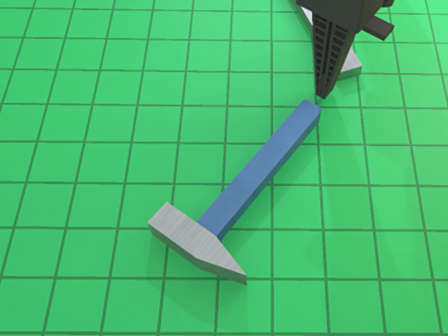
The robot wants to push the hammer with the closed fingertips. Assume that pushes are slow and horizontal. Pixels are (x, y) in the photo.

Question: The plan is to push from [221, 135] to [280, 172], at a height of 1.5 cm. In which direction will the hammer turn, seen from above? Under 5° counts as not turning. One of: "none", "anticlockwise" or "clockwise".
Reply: clockwise
